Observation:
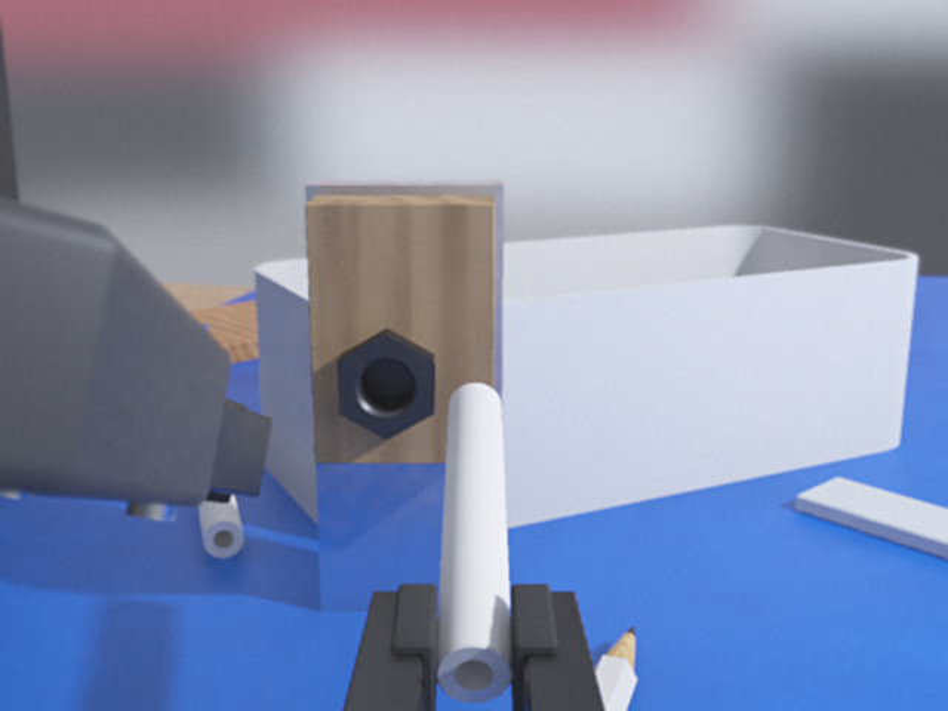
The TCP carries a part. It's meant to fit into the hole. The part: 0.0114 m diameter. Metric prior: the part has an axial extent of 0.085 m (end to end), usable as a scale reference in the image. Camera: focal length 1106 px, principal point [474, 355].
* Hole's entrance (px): [386, 387]
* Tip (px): [474, 406]
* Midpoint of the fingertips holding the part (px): [473, 623]
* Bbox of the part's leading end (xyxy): [449, 383, 500, 429]
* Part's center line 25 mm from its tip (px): [474, 465]
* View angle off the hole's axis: 16.7 deg
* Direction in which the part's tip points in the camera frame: [0.00, -0.42, 0.91]
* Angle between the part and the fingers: 7.5 deg
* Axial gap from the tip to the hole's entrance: 8.5 mm
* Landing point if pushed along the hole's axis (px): [474, 395]
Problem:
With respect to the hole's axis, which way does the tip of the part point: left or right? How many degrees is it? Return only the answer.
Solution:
1.3 deg left
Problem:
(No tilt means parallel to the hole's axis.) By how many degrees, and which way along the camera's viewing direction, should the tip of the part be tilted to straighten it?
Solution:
10.6° away from the camera
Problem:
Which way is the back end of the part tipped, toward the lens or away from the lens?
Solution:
Away from the lens
